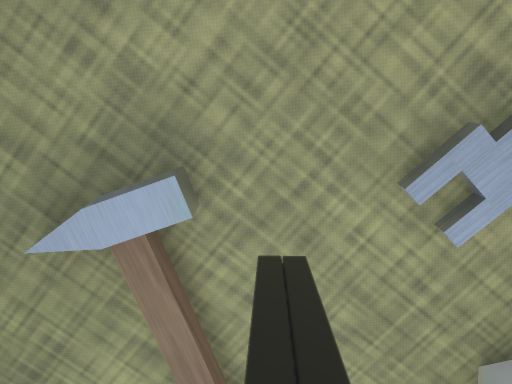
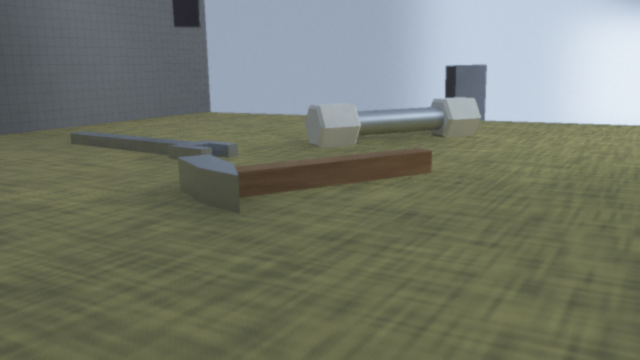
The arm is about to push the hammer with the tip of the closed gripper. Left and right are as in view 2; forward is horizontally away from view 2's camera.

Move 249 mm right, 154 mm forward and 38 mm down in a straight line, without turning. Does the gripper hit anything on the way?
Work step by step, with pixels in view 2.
Path of the gripper's tip: (187, 26) to (489, 74)
Height above the table: 103 mm to 64 mm
Nothing is in the way.
Answer: No
